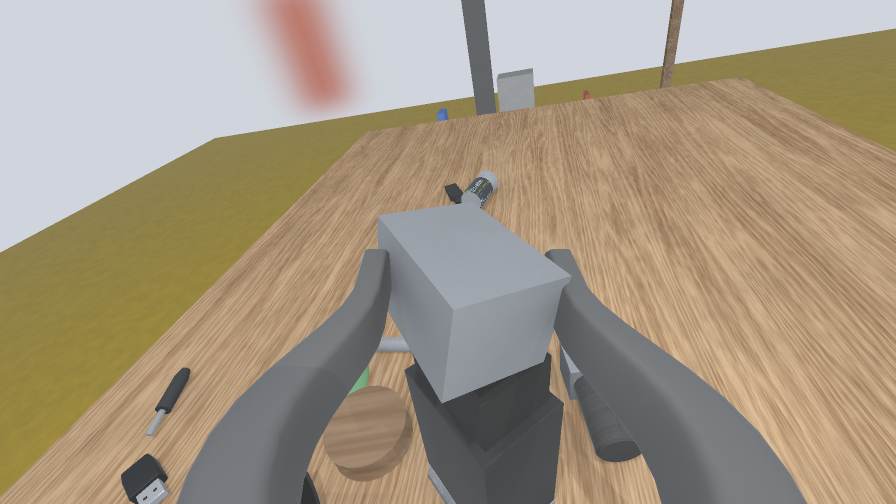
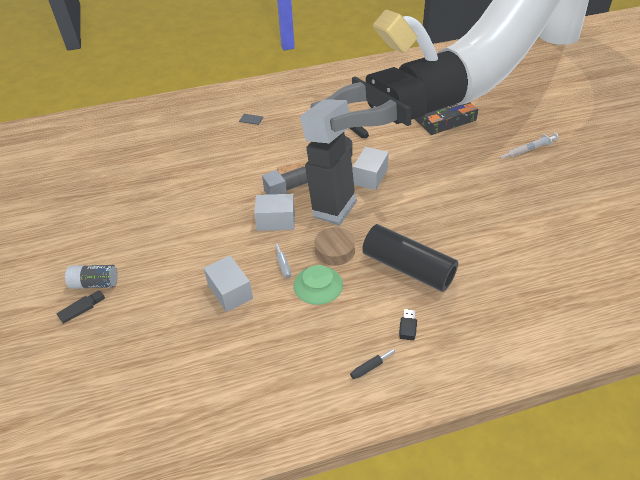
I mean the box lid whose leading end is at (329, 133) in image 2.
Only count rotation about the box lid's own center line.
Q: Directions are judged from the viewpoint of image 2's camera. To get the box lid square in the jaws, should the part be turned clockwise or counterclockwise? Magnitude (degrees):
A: 28.1 degrees clockwise

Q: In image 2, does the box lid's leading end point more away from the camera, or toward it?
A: away

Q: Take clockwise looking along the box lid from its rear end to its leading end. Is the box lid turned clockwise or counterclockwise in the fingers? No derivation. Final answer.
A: counterclockwise

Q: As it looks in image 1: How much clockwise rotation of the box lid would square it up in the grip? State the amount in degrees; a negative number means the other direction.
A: 28.1

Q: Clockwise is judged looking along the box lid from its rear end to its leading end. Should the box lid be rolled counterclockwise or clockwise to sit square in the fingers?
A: clockwise
